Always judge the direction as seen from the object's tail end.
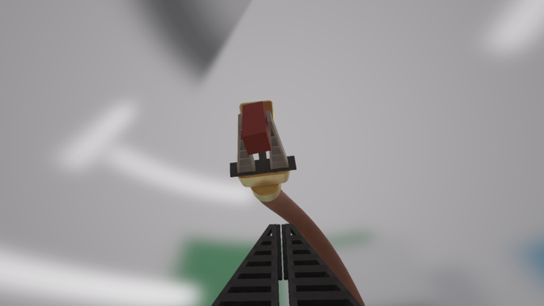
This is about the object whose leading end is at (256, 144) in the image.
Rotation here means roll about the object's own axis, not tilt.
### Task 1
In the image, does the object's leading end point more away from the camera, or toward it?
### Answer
Toward
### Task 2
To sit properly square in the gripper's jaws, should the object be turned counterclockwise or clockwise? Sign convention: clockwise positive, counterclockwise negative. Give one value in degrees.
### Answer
-7
